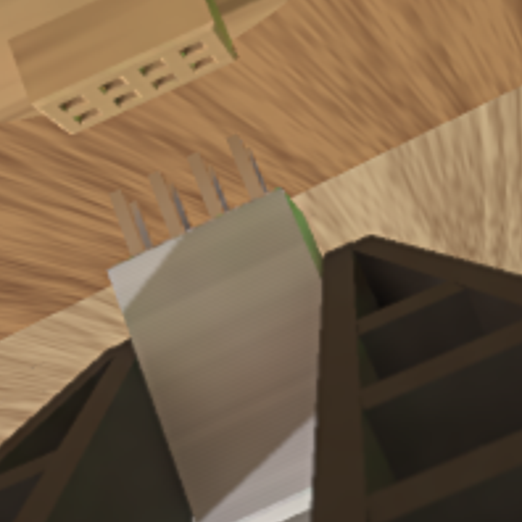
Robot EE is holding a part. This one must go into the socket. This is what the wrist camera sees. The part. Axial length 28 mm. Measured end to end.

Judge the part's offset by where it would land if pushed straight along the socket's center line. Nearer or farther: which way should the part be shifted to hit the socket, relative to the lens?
Nearer
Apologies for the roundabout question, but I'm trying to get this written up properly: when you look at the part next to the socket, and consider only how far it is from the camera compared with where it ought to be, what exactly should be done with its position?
Move it closer to the camera
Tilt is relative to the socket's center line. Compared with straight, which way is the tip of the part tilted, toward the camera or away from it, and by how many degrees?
Away from the camera, 5°
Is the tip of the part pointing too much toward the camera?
No
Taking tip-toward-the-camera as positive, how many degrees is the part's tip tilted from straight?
-5 degrees
